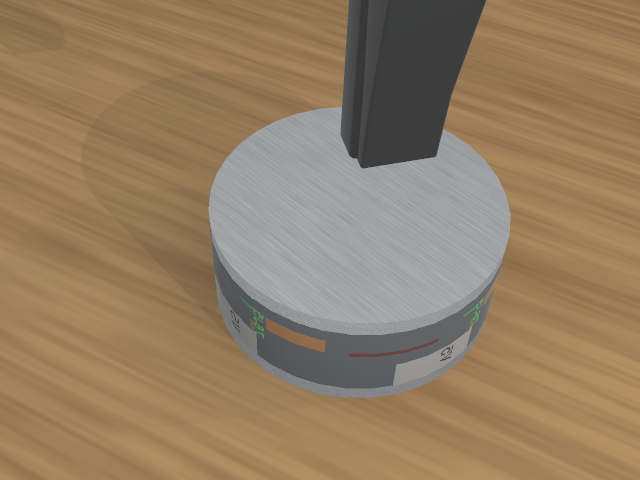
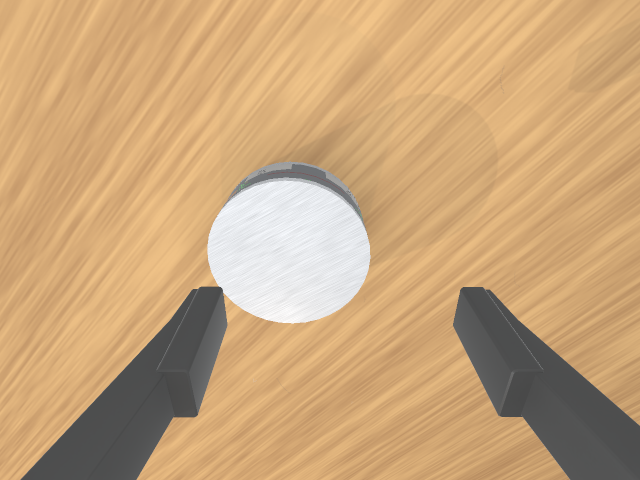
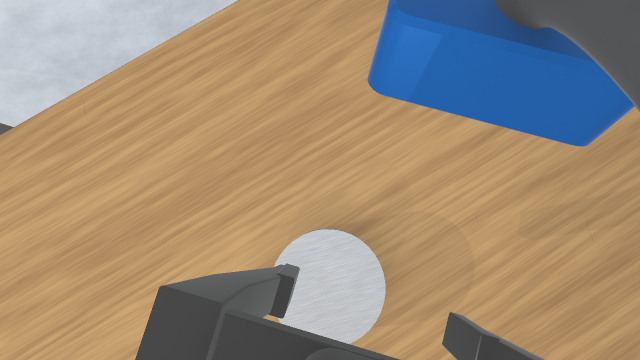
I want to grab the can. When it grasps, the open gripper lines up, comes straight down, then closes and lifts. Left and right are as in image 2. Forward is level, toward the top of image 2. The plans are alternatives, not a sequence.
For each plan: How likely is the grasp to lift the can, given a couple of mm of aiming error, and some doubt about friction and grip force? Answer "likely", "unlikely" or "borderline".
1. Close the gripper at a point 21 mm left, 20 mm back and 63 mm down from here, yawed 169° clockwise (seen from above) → likely
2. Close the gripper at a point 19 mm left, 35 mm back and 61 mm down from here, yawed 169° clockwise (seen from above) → borderline
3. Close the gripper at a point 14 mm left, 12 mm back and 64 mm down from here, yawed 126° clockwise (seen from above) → likely
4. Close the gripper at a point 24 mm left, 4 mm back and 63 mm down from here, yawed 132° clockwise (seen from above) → likely
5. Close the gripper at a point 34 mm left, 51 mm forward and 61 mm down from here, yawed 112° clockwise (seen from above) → unlikely
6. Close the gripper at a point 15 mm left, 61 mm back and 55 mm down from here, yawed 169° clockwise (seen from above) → unlikely
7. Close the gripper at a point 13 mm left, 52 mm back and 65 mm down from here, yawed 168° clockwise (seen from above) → unlikely
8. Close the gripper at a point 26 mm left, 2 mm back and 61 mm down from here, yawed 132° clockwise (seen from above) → likely
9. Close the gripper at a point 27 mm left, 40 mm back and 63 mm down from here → unlikely
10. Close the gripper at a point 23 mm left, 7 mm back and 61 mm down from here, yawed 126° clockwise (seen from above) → likely
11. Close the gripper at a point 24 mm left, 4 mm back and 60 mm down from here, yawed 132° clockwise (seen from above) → likely
